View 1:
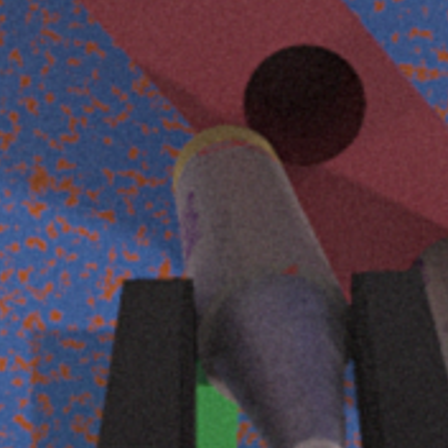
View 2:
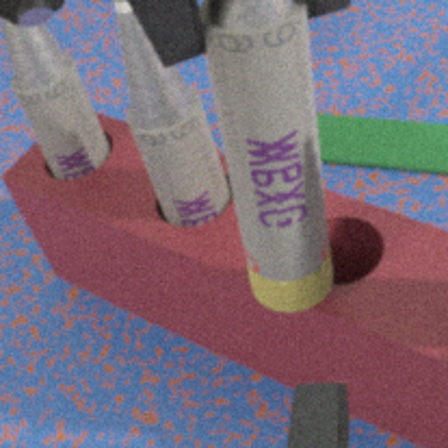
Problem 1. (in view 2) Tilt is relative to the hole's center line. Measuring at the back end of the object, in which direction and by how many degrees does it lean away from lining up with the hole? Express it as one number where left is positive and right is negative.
-5°
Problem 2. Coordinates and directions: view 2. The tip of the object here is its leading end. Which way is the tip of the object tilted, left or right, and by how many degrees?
Left, 5 degrees
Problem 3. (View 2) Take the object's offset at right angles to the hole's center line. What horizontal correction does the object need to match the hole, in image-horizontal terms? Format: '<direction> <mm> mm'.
right 12 mm
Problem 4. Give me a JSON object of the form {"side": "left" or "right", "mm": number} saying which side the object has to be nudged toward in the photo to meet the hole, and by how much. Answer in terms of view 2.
{"side": "right", "mm": 12}
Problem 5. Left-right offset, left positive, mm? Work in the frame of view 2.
12 mm
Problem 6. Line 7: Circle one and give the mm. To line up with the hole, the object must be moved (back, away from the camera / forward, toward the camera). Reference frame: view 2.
Back, away from the camera, 12 mm
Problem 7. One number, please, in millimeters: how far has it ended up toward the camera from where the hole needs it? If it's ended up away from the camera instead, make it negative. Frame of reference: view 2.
+12 mm
